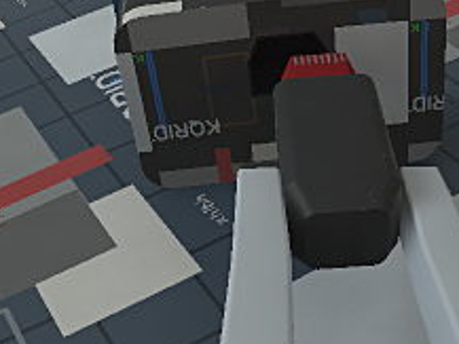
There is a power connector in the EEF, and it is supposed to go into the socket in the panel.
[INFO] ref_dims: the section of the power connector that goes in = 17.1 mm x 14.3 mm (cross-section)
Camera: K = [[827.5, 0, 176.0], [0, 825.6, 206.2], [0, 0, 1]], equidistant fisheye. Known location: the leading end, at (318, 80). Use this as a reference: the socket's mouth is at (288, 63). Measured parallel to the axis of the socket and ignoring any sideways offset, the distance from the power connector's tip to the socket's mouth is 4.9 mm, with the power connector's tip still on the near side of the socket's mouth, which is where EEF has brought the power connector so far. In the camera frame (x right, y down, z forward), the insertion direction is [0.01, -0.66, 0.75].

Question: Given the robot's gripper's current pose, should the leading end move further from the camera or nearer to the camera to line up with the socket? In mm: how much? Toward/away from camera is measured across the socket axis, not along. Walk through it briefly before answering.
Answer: Leading end at (318, 80), socket at (288, 63)
Gap along the axis ≈ 4.9 mm
Pushed straight in, it lands at (316, 69)
Its miss has a component of 11.4 px further from the camera
Scale that way ≈ 3.65 px/mm
Offset = 11.4 / 3.65 = 3.1 mm
=> 3.1 mm nearer
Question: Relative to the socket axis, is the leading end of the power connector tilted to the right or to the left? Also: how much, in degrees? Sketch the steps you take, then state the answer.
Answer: Leading end at (318, 80)
50 mm back along its center line: (345, 230)
If it were straight, that would be at (352, 230)
The difference has a component of 7.3 px to the left
At about 5.51 px/mm, that's 7.3 / 5.51 = 1.3 mm
Its rear end leans asin(1.3 / 50) = 1° that way, so its leading end points to the right
=> 1° right
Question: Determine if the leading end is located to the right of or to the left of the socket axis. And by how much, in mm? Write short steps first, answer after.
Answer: Leading end at (318, 80), socket at (288, 63)
Gap along the axis ≈ 4.9 mm
Pushed straight in, it lands at (316, 69)
Its miss has a component of 25.5 px to the right
Scale that way ≈ 4.31 px/mm
Offset = 25.5 / 4.31 = 5.9 mm
=> 5.9 mm right
